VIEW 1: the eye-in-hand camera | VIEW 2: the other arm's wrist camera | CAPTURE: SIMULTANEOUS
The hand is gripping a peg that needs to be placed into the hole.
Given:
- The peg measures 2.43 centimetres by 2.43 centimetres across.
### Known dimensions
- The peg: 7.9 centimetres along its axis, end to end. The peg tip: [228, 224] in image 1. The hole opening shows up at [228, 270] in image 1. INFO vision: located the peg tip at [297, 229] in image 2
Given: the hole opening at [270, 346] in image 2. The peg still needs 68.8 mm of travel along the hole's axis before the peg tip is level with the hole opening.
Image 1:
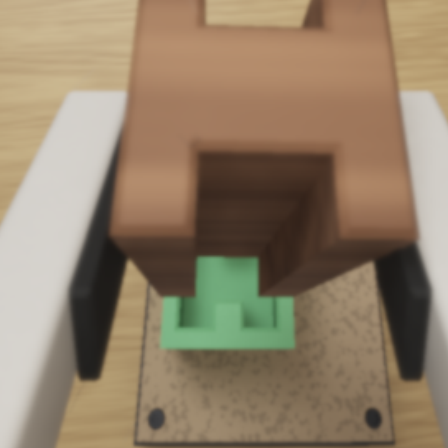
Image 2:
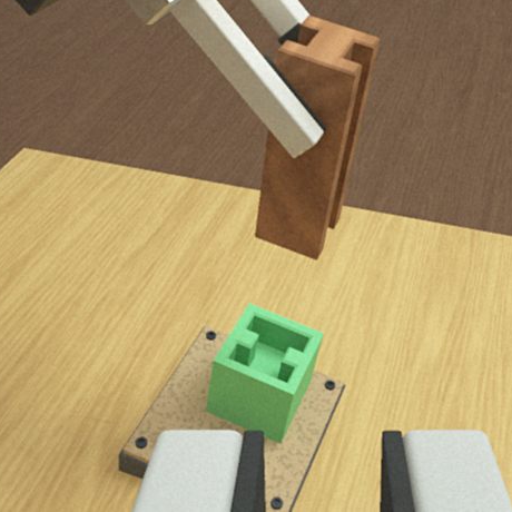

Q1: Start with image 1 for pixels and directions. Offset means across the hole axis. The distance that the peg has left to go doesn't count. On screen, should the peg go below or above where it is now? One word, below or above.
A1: below
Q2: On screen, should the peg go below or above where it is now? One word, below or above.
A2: below
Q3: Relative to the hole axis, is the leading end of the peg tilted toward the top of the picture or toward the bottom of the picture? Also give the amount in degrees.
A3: Up, 1 deg
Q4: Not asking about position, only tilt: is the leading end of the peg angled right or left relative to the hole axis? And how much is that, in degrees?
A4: Left, 2 deg
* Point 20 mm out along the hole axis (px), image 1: [229, 261]
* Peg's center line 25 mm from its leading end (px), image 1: [234, 200]
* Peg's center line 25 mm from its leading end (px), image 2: [306, 178]
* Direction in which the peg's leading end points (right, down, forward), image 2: [-0.15, 0.73, 0.67]
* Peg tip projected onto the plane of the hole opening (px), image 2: [272, 346]
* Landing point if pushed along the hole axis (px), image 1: [227, 267]
